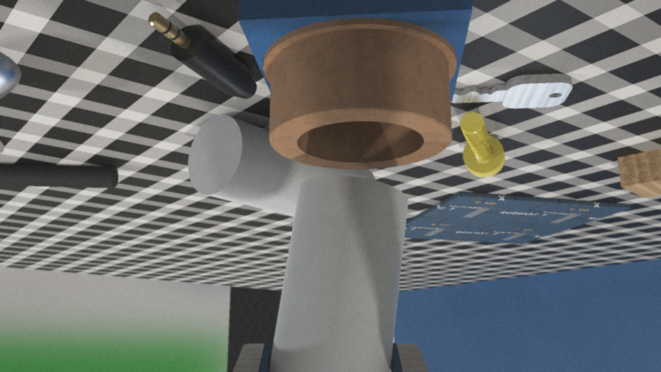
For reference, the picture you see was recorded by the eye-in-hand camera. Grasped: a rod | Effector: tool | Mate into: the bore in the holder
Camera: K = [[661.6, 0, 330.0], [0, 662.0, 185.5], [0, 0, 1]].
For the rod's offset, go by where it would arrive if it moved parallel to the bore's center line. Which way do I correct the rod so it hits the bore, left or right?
right
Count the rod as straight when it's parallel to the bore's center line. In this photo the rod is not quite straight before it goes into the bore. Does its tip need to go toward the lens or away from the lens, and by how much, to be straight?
Toward the lens, 4°
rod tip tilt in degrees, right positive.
8
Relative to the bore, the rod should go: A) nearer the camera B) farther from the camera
A
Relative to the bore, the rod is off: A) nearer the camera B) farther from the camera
B
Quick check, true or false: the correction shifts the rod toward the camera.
True
